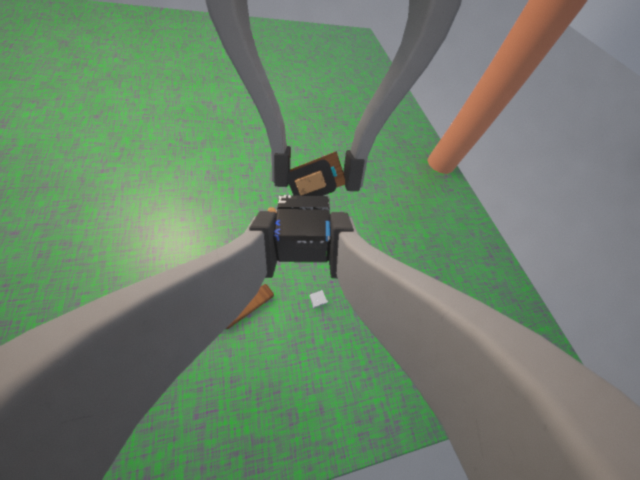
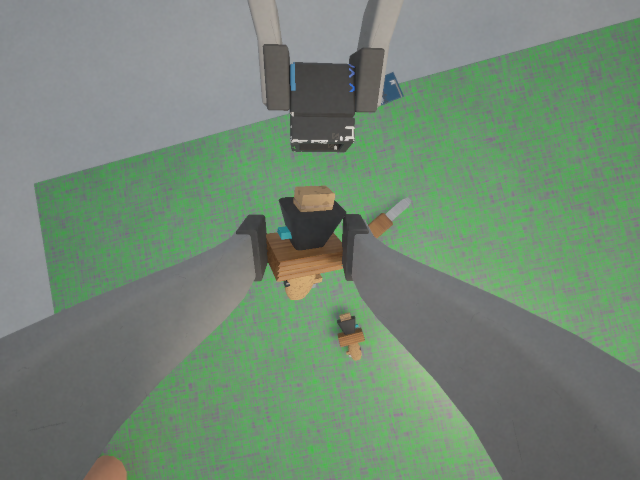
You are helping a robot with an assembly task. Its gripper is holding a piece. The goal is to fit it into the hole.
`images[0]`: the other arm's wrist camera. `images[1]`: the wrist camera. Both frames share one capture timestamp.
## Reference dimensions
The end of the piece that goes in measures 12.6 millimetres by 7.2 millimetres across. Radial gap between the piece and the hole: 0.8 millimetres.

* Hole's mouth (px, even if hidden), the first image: (304, 209)
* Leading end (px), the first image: (309, 184)
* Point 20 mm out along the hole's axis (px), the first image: (305, 181)
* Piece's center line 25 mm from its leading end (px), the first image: (316, 177)
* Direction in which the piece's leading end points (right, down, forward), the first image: [-0.13, 0.37, -0.92]
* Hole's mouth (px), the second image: (320, 147)
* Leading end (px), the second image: (315, 190)
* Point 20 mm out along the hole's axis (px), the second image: (320, 204)
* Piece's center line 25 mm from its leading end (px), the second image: (305, 246)
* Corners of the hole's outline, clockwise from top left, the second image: (300, 143), (342, 144), (338, 150), (300, 149)
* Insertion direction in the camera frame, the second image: [0.00, -0.99, -0.14]
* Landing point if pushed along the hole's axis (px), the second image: (315, 145)
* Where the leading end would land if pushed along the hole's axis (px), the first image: (309, 205)
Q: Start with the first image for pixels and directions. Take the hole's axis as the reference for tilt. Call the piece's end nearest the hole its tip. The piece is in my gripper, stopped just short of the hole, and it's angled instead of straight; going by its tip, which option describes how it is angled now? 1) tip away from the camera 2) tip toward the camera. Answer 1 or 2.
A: 2
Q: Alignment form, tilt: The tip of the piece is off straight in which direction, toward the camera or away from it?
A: The tip is off straight by 27° toward the camera.
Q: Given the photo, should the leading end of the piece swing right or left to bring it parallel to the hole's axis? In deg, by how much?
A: 8° right
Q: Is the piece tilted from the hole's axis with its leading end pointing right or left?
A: Left
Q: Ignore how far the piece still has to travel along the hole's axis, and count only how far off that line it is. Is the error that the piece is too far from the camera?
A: No
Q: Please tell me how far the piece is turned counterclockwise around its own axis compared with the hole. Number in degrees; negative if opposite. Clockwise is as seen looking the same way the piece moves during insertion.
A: -23
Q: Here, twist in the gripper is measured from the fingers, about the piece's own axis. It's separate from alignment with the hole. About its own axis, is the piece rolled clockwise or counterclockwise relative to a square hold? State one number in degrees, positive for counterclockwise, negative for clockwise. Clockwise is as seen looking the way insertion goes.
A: -25
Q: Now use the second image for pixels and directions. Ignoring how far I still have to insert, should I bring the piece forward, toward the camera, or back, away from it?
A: I should bring it back.
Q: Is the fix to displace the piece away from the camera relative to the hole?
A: Yes
